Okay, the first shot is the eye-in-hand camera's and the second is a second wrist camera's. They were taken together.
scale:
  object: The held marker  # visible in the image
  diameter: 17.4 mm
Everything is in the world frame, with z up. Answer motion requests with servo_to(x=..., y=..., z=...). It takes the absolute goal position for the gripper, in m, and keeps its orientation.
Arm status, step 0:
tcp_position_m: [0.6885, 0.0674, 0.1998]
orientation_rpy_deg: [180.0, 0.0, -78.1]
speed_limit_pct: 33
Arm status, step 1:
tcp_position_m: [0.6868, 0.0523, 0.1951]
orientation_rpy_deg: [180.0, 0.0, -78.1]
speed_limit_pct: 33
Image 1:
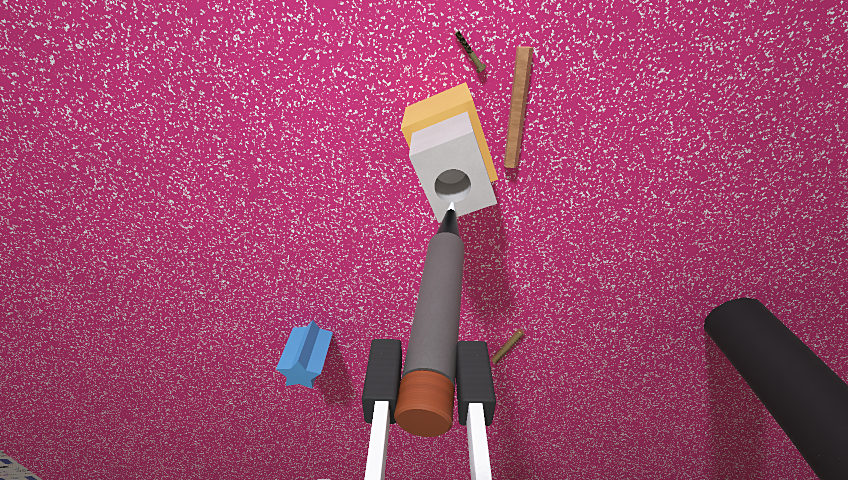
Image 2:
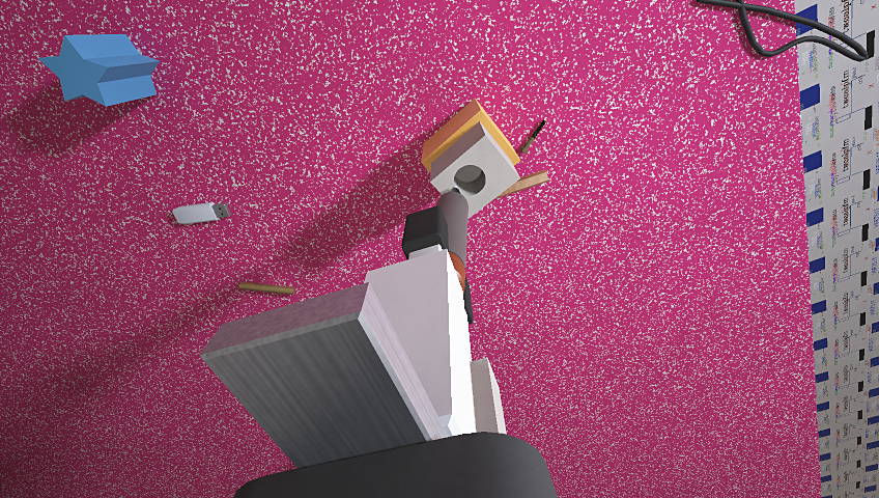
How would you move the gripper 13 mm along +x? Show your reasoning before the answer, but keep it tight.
Now at [0.6868, 0.0523, 0.1951]
Move by [0.0130, 0.0000, 0.0000]
x: 0.6868 + 0.0130 = 0.6998
y: 0.0523 + 0.0000 = 0.0523
z: 0.1951 + 0.0000 = 0.1951
Answer: servo_to(x=0.6998, y=0.0523, z=0.1951)

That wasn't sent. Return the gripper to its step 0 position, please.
servo_to(x=0.6885, y=0.0674, z=0.1998)
